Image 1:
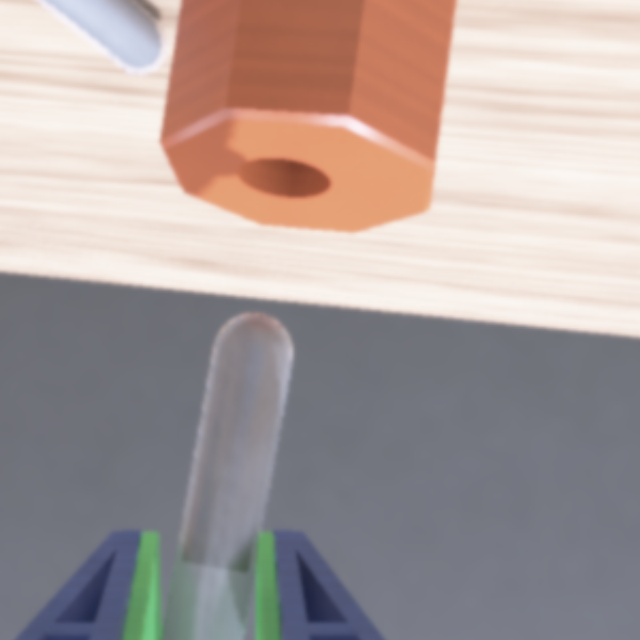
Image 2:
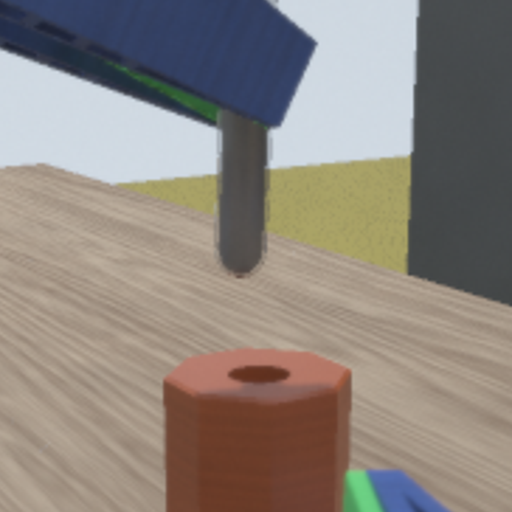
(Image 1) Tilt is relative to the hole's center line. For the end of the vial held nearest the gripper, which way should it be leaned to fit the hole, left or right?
right
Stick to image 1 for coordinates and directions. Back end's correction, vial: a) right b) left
a
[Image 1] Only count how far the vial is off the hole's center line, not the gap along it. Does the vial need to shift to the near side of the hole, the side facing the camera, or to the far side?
far
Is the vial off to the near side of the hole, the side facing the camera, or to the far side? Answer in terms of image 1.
near
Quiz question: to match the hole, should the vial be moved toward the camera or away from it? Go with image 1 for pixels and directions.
Away from it
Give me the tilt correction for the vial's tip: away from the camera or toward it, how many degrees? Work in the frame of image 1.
Away from the camera, 2°
